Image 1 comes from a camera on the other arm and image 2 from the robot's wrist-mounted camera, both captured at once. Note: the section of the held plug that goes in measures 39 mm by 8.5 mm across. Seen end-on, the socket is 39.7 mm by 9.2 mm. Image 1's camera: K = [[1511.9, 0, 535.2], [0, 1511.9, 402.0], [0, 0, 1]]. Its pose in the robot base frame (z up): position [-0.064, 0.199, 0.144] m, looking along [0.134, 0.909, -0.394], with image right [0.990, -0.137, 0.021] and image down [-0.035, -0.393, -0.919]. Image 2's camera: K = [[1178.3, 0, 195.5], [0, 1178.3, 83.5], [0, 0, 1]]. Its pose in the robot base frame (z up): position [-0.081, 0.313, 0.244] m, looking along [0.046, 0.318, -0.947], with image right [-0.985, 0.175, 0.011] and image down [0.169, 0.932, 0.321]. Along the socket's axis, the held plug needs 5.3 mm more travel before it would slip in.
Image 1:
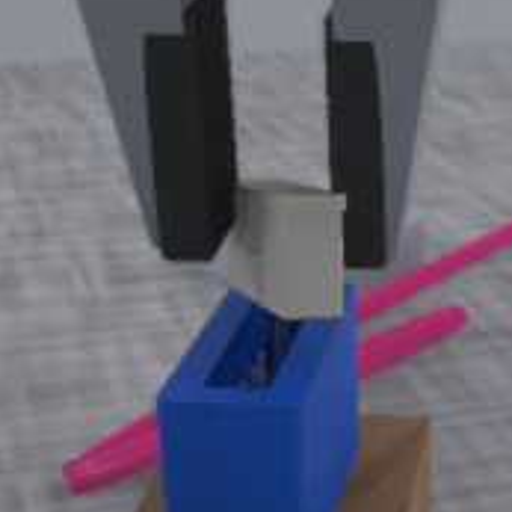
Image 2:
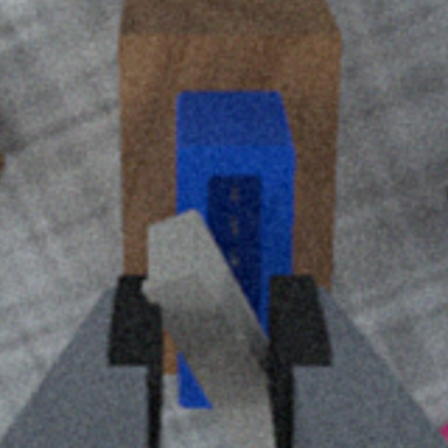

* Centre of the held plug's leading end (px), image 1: (282, 300)
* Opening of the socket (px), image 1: (264, 336)
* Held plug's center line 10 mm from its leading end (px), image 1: (280, 231)
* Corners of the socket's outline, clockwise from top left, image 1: (261, 291), (318, 292), (269, 389), (201, 387)
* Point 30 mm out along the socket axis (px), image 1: (253, 133)
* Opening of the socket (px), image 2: (234, 282)
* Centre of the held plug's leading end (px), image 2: (219, 302)
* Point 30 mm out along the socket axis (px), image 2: (243, 381)
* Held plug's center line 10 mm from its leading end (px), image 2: (222, 344)
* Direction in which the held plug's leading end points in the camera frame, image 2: [-0.03, -0.51, 0.86]
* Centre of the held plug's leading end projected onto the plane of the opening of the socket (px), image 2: (218, 286)
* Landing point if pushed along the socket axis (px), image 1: (284, 334)
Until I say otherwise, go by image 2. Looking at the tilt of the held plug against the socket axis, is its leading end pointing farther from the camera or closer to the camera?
Closer
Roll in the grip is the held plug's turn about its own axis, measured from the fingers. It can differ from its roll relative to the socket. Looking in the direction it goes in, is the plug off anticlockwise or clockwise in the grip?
anticlockwise
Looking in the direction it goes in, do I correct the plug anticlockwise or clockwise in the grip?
clockwise
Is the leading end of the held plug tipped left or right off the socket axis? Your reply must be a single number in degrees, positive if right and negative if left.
-0.4
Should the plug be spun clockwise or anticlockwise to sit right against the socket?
clockwise
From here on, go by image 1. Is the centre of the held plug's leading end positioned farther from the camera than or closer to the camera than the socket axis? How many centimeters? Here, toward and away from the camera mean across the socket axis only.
0.02 cm farther
